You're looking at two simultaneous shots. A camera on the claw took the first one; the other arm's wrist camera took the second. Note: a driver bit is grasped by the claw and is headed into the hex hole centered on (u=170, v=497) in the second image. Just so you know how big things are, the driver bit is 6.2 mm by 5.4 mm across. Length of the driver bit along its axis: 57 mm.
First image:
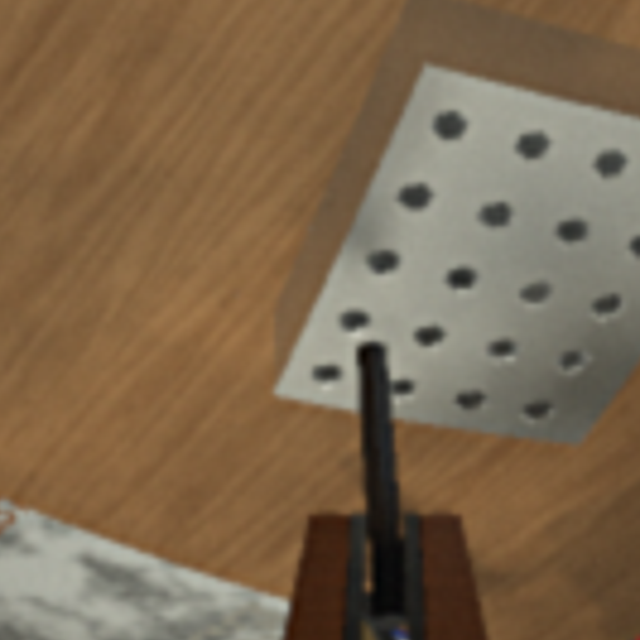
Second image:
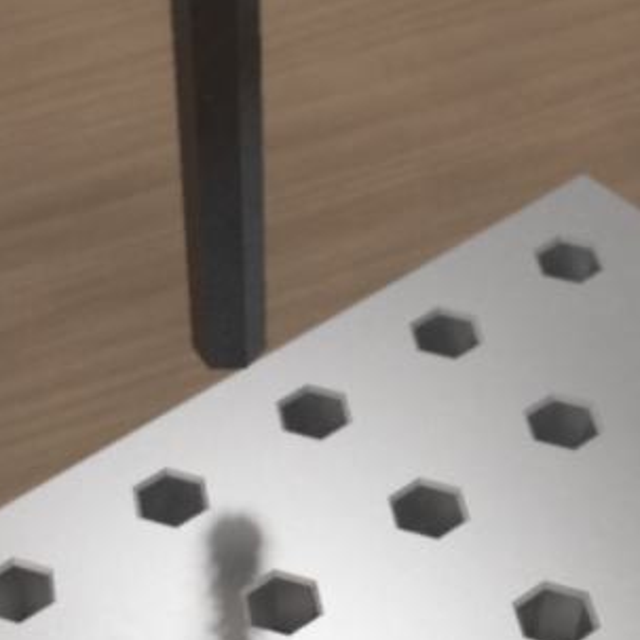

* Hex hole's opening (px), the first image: (354, 322)
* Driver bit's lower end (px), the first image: (371, 350)
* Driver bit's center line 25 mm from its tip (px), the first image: (378, 457)
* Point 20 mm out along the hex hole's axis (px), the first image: (358, 400)
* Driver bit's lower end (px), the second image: (229, 350)
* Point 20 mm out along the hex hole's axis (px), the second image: (156, 325)
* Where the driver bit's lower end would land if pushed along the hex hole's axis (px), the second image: (233, 462)
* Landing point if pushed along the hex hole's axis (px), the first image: (367, 298)
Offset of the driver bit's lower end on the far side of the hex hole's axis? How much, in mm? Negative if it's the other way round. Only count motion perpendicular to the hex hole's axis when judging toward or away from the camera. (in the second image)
3.8
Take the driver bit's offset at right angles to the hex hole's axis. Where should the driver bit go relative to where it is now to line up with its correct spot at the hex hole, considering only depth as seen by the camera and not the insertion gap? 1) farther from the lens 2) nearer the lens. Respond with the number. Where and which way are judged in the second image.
2
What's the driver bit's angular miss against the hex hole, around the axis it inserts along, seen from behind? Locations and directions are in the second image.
20 degrees counterclockwise
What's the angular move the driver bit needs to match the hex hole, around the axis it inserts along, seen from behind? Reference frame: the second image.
20 degrees clockwise
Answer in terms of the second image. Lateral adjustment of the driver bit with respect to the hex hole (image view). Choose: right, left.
Left
